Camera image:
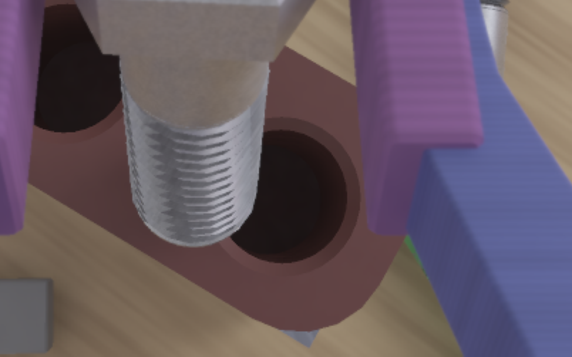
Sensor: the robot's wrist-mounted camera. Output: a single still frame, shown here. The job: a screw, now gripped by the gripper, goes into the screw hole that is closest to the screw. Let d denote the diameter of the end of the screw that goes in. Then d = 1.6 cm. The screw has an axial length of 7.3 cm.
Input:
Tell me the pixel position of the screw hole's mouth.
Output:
(282,195)

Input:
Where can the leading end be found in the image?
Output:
(193,190)

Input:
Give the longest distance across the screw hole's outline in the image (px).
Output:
135

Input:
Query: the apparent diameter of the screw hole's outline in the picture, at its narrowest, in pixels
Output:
131

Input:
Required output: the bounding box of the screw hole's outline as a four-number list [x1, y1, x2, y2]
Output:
[216, 129, 347, 263]

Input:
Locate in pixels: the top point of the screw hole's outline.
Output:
(281,129)

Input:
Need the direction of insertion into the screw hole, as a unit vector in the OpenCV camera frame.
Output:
[0.00, 0.20, 0.98]

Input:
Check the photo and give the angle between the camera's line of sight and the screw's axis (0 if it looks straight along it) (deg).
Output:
21.6

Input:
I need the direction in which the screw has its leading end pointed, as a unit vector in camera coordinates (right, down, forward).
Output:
[-0.01, 0.53, 0.84]

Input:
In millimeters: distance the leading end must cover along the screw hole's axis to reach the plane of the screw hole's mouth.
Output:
Can't tell exactly from nearly end-on: roughly 0 to 14 mm. A look from the side would settle it.

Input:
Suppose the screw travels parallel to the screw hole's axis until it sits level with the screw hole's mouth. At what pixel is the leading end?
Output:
(193,190)

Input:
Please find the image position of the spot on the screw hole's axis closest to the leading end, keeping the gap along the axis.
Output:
(284,195)

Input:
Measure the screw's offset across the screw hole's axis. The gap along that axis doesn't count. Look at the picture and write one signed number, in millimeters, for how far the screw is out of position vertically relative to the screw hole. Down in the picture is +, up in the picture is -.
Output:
-0.7 mm

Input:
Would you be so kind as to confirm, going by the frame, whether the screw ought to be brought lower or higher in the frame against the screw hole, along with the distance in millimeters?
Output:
Lower, 0.7 mm

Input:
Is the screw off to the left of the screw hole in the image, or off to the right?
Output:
It's off to the left.

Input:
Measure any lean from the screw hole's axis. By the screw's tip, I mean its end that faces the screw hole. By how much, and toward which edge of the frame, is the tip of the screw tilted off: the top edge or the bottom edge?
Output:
20.6° toward the bottom edge

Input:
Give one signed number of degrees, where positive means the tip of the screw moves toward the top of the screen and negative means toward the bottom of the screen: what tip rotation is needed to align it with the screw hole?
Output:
20.6

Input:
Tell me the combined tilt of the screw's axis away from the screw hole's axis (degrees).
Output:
20.6
